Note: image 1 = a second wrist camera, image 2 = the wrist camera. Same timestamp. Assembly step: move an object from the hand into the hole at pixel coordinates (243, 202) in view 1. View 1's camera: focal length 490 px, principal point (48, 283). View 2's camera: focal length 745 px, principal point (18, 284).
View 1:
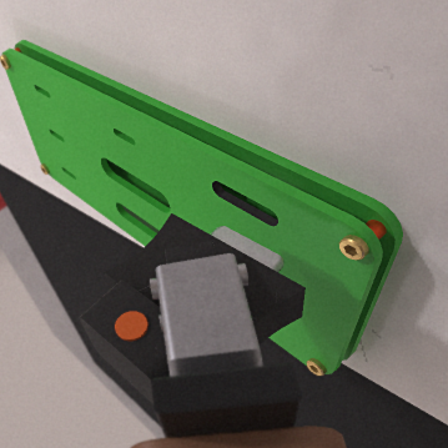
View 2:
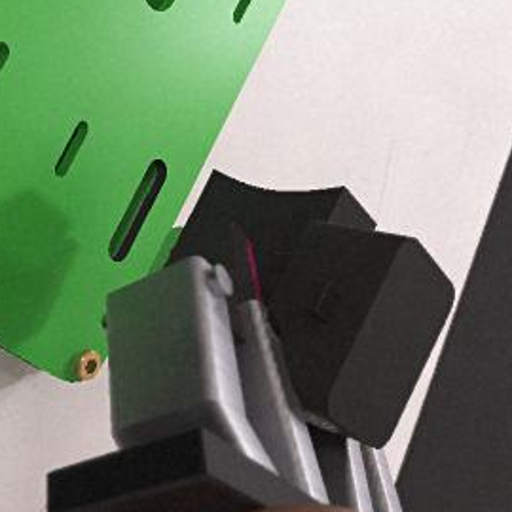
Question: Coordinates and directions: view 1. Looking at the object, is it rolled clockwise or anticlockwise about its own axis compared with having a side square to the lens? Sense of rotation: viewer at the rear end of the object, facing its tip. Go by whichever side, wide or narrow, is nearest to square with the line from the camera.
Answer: Anticlockwise
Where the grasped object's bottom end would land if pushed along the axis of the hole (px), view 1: (279, 220)
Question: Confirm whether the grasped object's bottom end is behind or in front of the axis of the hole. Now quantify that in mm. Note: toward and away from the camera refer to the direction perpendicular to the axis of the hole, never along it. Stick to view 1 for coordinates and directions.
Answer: In front, 7.2 mm
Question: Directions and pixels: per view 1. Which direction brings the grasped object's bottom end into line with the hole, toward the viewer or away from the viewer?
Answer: Away
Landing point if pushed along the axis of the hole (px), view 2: (114, 263)
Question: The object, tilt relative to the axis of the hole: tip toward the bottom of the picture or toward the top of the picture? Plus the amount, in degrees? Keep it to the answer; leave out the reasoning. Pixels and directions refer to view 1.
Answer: Up, 3°
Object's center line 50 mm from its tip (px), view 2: (392, 346)
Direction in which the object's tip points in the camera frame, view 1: [0.75, -0.64, 0.17]
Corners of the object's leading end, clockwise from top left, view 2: (172, 225), (182, 233), (137, 323), (125, 316)
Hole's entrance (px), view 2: (138, 210)
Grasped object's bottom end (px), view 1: (251, 244)
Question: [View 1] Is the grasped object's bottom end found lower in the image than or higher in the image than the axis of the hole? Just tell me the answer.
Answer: Lower
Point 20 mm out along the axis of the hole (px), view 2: (213, 223)
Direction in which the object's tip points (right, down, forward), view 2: [-0.57, -0.23, 0.79]
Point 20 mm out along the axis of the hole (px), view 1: (195, 241)
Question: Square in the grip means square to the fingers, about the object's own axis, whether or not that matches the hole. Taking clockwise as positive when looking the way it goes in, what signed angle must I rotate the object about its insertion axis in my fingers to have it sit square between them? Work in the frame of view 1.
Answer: 2°
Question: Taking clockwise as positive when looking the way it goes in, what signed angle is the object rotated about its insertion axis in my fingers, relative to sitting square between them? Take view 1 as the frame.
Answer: -2°
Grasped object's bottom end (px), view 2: (154, 274)
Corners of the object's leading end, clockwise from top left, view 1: (220, 223), (284, 257), (283, 266), (221, 232)
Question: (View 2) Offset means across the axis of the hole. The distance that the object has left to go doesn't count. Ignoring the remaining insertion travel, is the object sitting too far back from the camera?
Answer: No.
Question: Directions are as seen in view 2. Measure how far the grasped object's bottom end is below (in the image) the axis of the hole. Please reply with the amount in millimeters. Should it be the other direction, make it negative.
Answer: 12.3
